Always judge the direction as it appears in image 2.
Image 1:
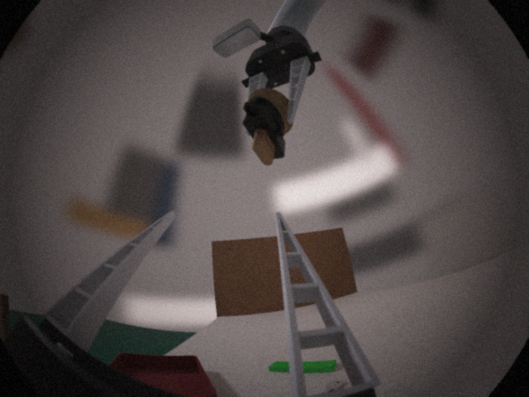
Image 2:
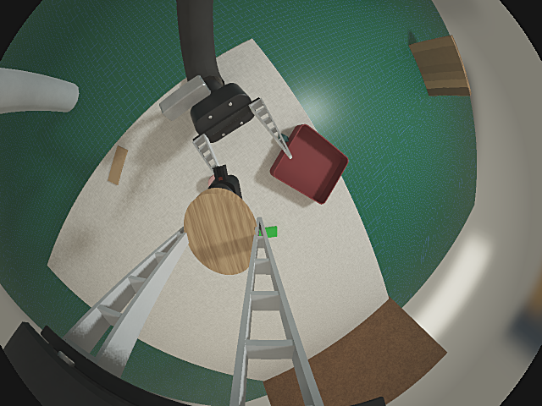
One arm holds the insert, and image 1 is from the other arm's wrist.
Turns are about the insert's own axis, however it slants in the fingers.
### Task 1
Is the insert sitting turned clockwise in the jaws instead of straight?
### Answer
no

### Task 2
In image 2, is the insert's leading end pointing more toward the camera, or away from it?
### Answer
away

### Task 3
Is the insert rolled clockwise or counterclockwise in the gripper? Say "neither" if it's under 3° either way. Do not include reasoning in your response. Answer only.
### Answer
counterclockwise

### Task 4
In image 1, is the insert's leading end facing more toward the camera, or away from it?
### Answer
toward
